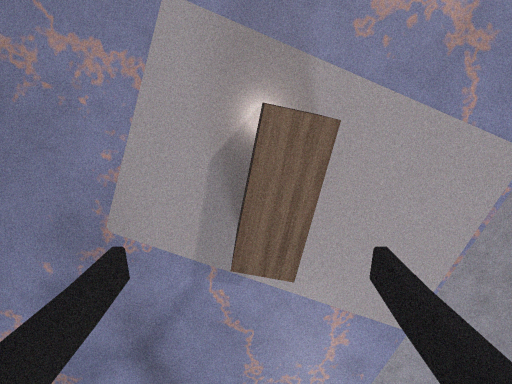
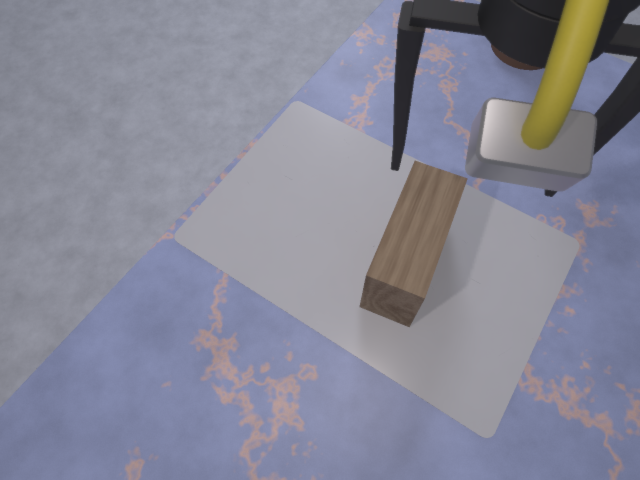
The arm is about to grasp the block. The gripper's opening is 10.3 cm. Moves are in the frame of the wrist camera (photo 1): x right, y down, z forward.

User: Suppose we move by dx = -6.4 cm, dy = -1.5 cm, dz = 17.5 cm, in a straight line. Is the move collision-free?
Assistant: No.
